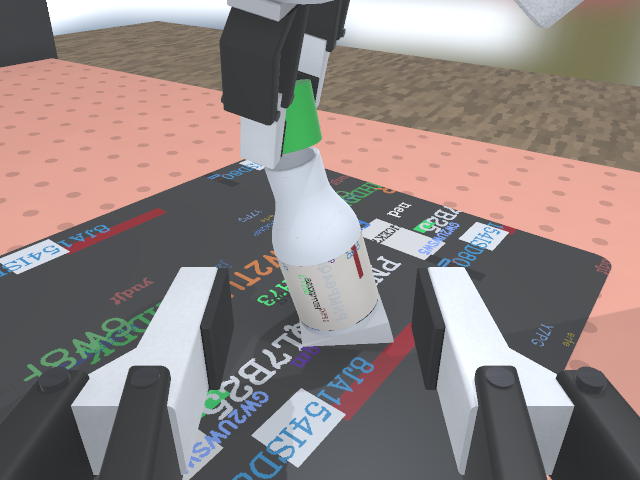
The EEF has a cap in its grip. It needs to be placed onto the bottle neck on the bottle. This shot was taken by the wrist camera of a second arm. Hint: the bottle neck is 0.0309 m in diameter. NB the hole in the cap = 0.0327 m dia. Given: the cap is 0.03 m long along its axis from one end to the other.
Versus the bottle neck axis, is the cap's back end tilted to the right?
yes

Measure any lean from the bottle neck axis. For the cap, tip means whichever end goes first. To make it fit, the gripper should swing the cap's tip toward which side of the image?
Right

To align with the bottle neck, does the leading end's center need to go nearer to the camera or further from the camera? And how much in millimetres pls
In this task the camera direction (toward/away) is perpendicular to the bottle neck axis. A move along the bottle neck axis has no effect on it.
further, 6.2 mm

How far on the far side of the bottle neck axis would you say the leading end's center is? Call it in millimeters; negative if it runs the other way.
-6.2

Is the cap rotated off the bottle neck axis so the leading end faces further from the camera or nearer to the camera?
nearer

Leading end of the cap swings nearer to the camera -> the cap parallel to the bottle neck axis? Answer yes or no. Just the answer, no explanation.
no
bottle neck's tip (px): (291, 158)
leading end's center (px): (286, 145)
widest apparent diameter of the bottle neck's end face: 55 px
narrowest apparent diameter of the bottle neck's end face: 20 px
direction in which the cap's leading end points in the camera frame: [0.20, 0.91, 0.36]
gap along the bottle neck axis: 9.7 mm
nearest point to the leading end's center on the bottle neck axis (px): (286, 141)
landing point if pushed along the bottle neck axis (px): (292, 162)
